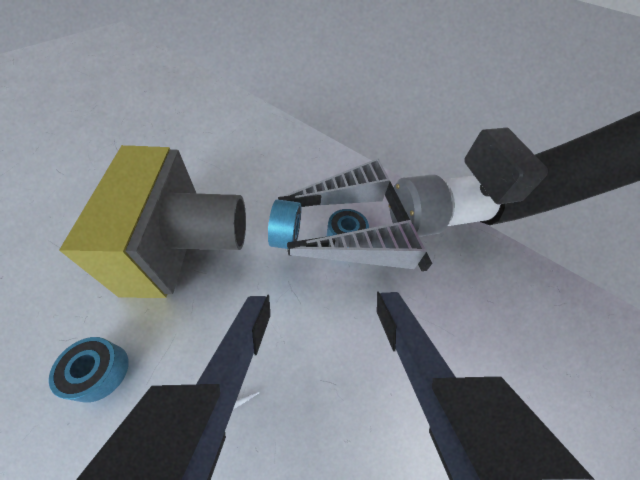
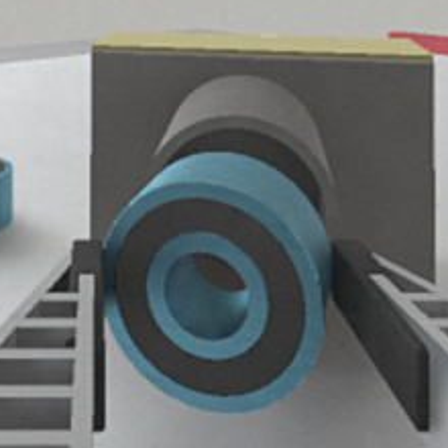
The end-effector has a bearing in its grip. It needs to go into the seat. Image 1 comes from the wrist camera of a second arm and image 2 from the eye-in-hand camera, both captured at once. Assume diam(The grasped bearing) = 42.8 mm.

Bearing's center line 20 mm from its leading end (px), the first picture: (295, 226)
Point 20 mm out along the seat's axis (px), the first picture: (262, 223)
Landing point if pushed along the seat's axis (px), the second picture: (232, 204)
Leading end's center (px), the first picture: (273, 223)

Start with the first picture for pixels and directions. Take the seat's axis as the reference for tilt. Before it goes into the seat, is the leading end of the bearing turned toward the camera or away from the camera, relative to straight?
away

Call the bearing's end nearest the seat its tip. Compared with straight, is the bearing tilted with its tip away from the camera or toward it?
It's tilted with its tip away from the camera.
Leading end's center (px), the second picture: (227, 253)
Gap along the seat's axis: 30.3 mm
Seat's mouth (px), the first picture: (240, 222)
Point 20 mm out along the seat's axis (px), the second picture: (235, 245)
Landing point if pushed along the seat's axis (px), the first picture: (239, 222)

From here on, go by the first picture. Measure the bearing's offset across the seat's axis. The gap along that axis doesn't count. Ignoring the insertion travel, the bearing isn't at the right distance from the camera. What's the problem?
It's too close to the camera.

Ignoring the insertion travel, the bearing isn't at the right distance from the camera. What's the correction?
Move it farther from the camera.
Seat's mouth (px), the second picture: (237, 213)
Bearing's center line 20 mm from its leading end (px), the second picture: (207, 293)

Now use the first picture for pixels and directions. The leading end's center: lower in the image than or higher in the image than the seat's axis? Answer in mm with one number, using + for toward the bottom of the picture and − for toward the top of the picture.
-0.4

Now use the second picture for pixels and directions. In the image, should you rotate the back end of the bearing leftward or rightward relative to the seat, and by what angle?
Rightward, 8.5°

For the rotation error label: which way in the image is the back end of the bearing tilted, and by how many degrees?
Left, 8.5°
